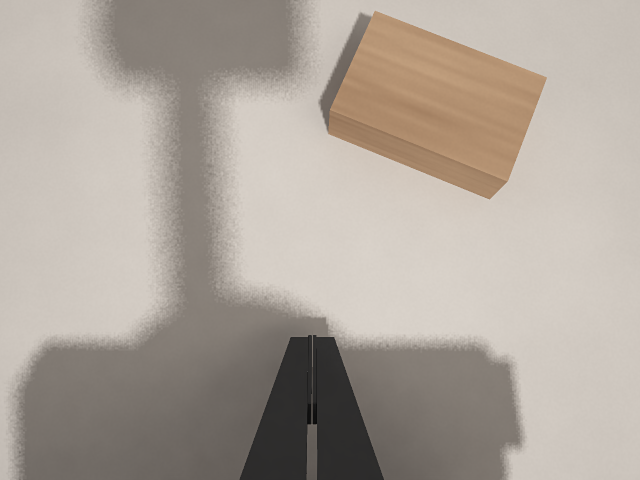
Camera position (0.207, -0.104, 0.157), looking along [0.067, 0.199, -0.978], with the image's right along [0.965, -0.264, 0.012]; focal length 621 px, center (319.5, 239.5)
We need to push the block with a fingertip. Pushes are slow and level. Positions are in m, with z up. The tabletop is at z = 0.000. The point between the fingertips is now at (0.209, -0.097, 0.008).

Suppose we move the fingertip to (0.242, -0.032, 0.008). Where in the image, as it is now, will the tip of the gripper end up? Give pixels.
(370, 65)

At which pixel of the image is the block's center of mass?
(433, 106)

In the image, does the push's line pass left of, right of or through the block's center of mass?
Left of it

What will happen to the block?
It slides, and turns clockwise by about 40° (seen from above).

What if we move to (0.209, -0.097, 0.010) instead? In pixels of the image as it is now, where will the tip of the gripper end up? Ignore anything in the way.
(312, 344)
